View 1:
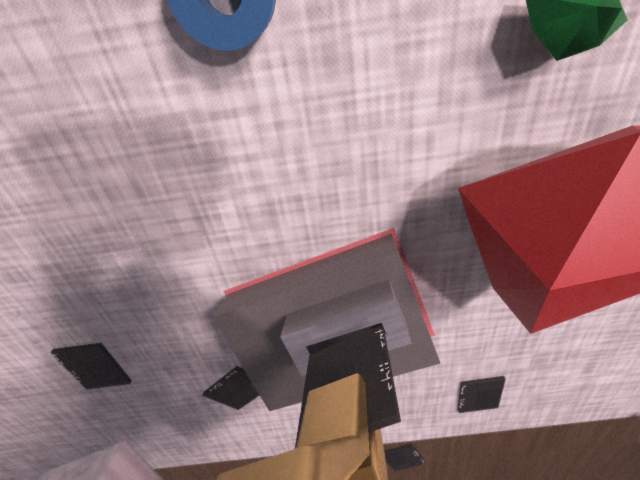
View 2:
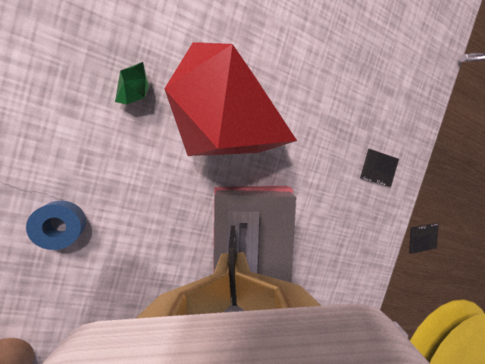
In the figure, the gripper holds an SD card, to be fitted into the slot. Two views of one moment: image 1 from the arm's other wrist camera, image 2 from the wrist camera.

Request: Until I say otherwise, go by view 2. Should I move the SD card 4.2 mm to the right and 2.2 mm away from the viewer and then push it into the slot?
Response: Not yet. Twist the SD card 5 degrees clockwise, as seen from its tail end. Then make that move, and push it straight in.
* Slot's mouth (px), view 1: [345, 340]
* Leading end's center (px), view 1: [346, 343]
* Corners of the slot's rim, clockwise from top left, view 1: [305, 346], [381, 322], [386, 333], [311, 356]
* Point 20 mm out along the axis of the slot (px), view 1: [344, 386]
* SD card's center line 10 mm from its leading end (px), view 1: [346, 365]
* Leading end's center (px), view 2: [234, 247]
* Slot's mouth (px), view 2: [242, 246]
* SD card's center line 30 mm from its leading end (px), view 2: [233, 275]
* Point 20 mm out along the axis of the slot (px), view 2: [243, 261]
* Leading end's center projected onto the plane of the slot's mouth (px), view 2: [234, 242]
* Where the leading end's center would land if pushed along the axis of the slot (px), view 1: [346, 327]
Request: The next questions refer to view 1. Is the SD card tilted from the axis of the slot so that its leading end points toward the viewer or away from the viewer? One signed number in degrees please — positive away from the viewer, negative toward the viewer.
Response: +1
